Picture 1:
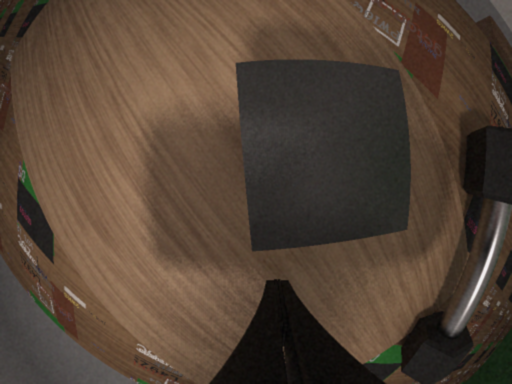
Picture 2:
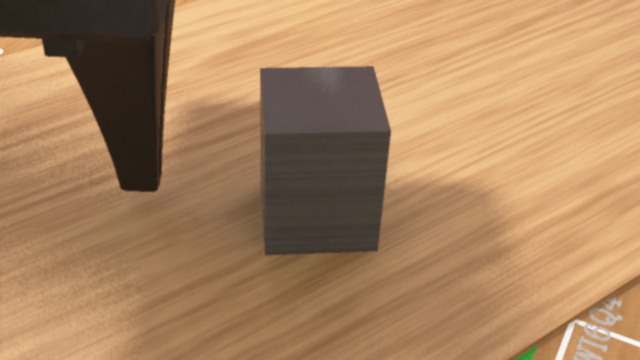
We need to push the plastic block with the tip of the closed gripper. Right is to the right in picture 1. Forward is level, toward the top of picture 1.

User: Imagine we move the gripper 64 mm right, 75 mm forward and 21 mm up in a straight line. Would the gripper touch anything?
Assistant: Yes
